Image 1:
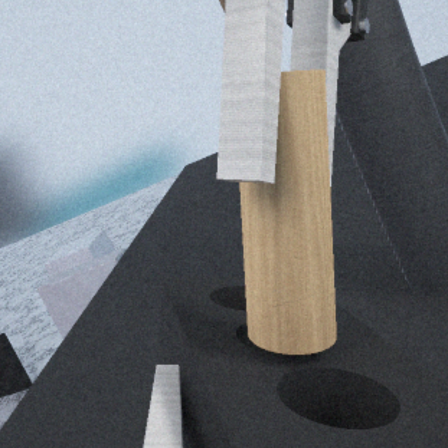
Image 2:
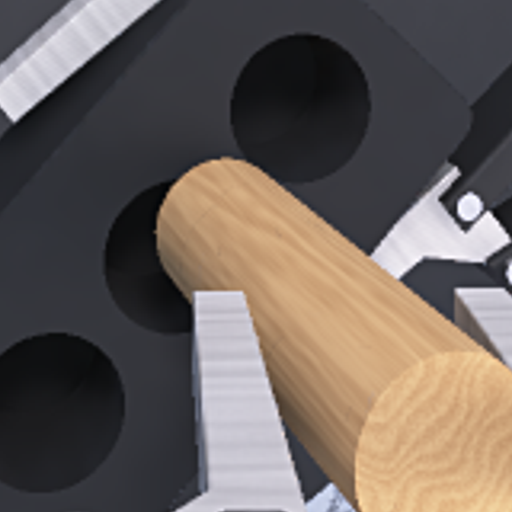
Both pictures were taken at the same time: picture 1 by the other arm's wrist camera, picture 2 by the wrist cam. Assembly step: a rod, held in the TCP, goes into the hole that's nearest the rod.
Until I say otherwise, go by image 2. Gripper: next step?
Swing the rod's back end 4.2 deg left, pivoting on its leading end. Shift the rod 5.9 mm left and 5.3 mm down in the image. Then guide it straight in.
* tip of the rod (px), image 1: (291, 333)
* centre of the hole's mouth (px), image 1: (282, 335)
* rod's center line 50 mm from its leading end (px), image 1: (281, 131)
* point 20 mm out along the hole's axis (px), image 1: (282, 259)
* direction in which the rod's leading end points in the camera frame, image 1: [0.06, 1.00, 0.06]
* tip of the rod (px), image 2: (221, 227)
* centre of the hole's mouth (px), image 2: (178, 256)
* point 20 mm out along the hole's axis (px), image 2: (214, 309)
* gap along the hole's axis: 3.8 mm
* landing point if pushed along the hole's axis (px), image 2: (214, 219)
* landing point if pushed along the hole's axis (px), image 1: (291, 348)

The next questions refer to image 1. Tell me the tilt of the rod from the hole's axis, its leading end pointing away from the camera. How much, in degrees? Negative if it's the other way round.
+3.2

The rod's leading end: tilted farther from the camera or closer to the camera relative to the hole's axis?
farther
